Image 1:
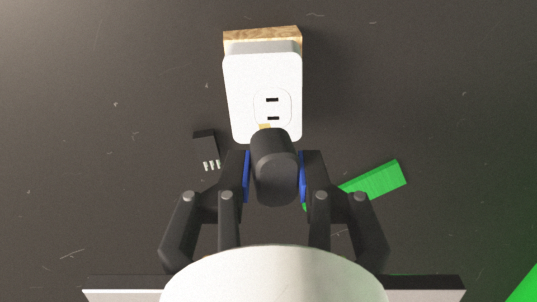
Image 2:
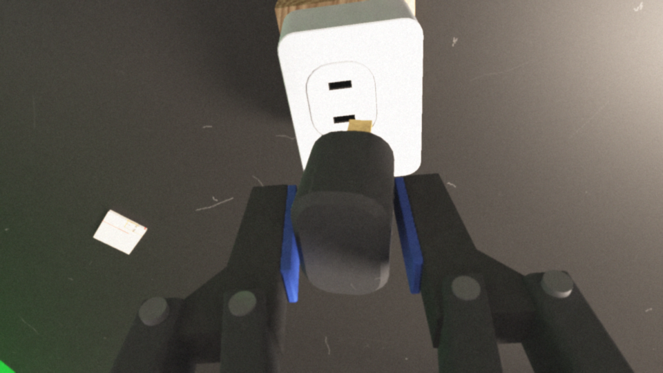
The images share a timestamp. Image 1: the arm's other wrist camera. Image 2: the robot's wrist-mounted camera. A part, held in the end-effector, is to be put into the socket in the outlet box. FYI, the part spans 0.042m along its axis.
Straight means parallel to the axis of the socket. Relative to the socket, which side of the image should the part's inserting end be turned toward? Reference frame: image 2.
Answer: Left
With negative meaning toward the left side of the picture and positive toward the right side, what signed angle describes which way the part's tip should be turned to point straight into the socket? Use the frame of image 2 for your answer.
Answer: -10°
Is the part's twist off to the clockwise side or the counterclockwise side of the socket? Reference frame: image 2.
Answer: clockwise
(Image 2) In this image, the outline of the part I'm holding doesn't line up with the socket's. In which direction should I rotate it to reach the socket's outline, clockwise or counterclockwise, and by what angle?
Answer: Counterclockwise, 3°.
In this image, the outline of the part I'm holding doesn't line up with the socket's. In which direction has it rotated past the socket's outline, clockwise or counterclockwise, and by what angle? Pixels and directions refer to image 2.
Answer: Clockwise, 3°.
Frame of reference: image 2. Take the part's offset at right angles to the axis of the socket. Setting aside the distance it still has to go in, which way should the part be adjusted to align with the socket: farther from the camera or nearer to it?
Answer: Farther
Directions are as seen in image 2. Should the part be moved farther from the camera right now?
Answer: Yes
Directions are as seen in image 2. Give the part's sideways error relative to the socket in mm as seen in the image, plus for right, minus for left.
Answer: +4.7 mm
